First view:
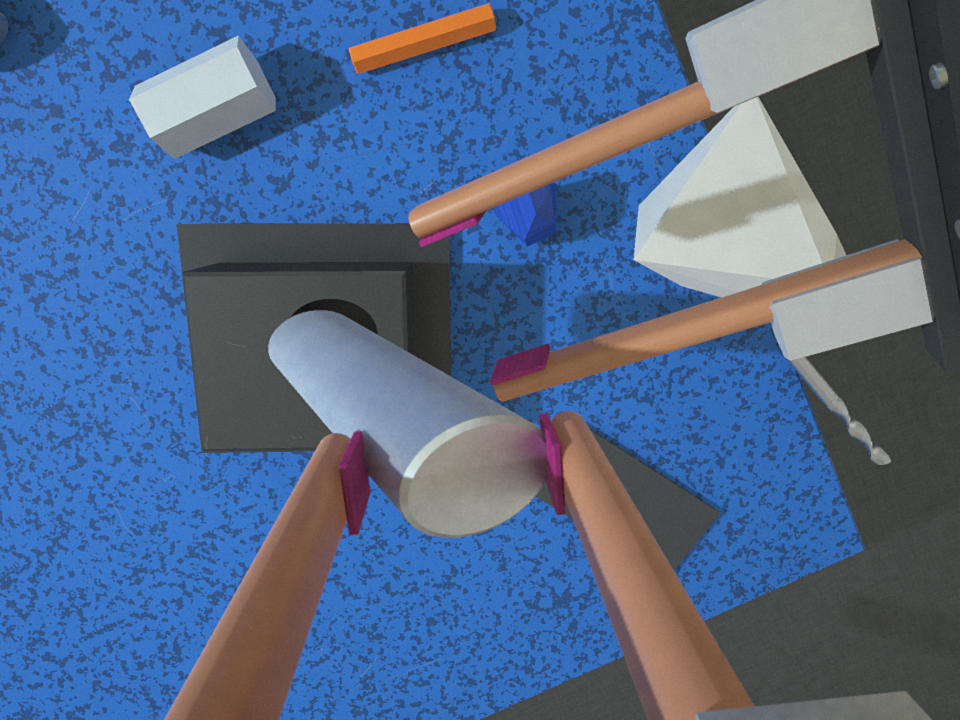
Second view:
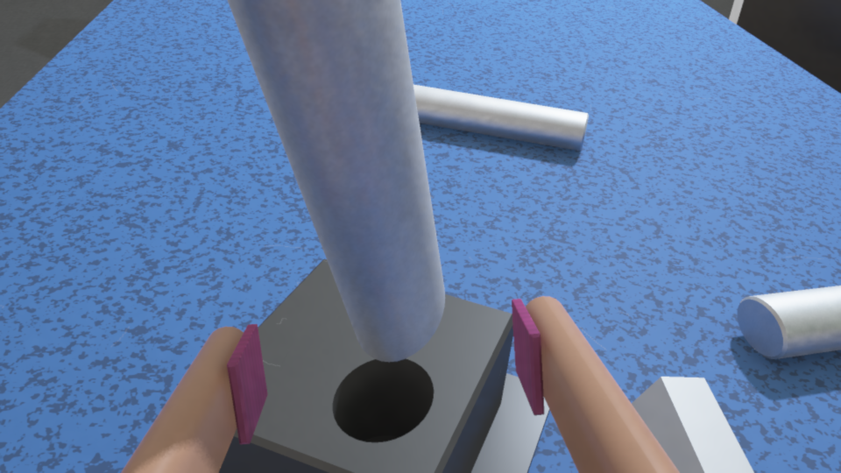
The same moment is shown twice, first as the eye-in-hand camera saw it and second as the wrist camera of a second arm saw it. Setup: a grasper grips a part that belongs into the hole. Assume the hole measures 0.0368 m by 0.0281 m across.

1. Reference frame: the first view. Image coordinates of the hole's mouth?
(331, 333)

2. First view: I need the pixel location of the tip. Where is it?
(314, 343)

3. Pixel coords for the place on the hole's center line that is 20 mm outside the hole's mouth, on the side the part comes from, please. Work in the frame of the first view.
(322, 343)

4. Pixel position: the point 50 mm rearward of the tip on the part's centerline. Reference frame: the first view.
(357, 377)

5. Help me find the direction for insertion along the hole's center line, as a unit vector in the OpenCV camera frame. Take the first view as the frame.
[-0.04, -0.24, 0.97]

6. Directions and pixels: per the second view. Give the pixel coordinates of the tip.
(400, 309)

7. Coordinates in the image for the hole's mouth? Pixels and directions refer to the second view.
(384, 396)

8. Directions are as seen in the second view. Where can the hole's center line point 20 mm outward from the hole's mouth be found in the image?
(387, 344)

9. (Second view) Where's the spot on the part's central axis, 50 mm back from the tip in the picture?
(370, 195)

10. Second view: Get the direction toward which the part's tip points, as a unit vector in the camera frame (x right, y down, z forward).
[0.11, 0.56, 0.82]

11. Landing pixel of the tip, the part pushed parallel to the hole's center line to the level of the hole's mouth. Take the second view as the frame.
(393, 400)

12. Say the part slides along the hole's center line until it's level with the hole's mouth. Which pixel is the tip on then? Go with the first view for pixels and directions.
(331, 325)

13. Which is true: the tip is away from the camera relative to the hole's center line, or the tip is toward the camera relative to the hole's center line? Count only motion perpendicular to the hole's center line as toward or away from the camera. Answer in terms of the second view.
Toward

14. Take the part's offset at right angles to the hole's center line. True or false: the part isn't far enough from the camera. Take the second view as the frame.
True

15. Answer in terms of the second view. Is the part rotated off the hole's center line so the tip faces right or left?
Right

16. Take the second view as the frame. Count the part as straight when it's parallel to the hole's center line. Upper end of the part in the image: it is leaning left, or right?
left

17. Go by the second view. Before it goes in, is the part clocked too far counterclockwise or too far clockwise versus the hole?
counterclockwise

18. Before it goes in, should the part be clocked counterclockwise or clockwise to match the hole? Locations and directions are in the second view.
clockwise

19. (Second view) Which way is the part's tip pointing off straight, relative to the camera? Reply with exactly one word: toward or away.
away

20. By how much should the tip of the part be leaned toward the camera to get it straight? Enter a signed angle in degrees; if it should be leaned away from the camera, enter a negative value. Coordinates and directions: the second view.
24°
